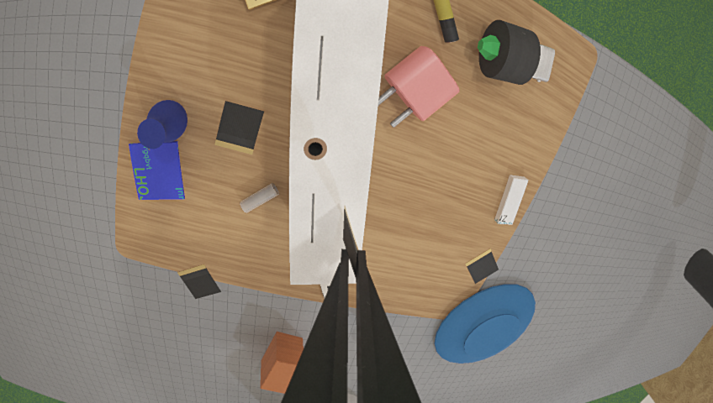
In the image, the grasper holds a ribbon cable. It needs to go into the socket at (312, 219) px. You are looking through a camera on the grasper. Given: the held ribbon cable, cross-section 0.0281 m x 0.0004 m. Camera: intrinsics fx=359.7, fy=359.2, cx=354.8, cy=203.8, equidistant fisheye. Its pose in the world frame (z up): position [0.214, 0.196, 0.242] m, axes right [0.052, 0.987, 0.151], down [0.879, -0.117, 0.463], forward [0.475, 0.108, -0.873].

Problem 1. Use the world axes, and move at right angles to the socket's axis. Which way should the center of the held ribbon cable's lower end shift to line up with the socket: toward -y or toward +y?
-y

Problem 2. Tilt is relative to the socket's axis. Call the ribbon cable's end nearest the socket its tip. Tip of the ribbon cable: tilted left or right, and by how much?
Right by 8°

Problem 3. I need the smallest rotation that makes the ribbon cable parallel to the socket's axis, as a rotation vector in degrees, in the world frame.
[-8, 4, 0]

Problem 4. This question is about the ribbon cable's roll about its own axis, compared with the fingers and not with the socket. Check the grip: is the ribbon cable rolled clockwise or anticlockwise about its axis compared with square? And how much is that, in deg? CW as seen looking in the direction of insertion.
Anticlockwise, 20 degrees

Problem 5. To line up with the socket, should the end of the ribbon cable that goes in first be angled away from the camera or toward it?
toward

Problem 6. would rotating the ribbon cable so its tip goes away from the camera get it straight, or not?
no

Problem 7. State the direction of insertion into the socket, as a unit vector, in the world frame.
[0.00, 0.00, -1.00]

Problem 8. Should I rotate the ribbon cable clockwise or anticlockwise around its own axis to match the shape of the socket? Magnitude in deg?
Clockwise, 19 degrees

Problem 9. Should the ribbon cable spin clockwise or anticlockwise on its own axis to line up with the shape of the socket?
Clockwise

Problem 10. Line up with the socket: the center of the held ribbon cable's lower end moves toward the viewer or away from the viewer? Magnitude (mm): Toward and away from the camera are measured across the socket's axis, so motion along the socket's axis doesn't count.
Toward, 5.1 mm

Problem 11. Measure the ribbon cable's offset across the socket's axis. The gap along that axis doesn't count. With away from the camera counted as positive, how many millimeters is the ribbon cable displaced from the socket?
5.1 mm

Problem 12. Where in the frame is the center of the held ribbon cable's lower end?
x=352, y=230

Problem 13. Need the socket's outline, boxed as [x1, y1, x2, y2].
[310, 193, 314, 242]

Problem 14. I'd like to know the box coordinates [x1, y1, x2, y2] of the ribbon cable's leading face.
[344, 206, 359, 252]

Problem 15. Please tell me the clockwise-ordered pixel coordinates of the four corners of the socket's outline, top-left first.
x=312, y=193, x=314, y=193, x=313, y=242, x=310, y=242

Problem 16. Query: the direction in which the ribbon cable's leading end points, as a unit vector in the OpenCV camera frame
[-0.01, -0.41, 0.91]

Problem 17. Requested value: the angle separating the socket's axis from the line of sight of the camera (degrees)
30 degrees

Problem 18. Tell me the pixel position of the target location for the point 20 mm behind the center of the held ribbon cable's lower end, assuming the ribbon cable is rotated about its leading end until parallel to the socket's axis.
x=358, y=254

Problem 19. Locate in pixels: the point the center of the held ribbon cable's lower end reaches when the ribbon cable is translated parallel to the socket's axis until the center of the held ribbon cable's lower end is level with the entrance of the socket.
x=349, y=221

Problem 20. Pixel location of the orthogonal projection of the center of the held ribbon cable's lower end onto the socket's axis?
x=313, y=228
